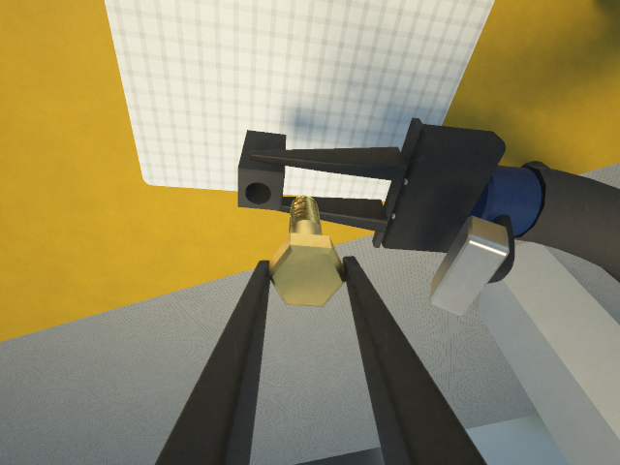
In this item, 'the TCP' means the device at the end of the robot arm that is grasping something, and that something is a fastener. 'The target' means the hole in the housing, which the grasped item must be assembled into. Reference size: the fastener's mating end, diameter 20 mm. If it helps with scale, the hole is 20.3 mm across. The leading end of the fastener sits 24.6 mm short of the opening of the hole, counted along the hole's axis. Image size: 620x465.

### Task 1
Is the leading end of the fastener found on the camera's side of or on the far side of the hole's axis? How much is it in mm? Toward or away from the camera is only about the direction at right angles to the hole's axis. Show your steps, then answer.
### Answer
Tip at (304, 208), hole at (258, 193)
Gap along the axis ≈ 24.6 mm
Pushed straight in, it lands at (303, 189)
Its miss has a component of 7.1 px towards the camera
Scale that way ≈ 1.08 px/mm
Offset = 7.1 / 1.08 = 6.6 mm
So: 6.6 mm to the camera's side
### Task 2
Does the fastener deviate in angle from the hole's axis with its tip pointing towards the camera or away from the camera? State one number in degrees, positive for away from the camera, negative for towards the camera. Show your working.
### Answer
Tip at (304, 208)
50 mm back along its center line: (305, 237)
If it were straight, that would be at (306, 258)
The difference has a component of 18.2 px towards the camera
At about 1.24 px/mm, that's 18.2 / 1.24 = 14.7 mm
Its back end leans asin(14.7 / 50) = 17° that way, so its tip points away from the camera
So: 17
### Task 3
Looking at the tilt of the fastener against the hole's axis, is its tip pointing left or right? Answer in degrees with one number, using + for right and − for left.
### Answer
2
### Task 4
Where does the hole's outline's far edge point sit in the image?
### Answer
(258, 204)
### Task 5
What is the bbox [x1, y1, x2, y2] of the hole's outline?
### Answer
[245, 182, 271, 204]
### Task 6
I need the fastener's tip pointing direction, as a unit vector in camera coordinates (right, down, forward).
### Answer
[-0.03, -0.41, 0.91]
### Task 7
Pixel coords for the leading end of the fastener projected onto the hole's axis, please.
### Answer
(255, 212)
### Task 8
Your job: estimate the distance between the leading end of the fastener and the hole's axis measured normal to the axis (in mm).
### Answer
35.3
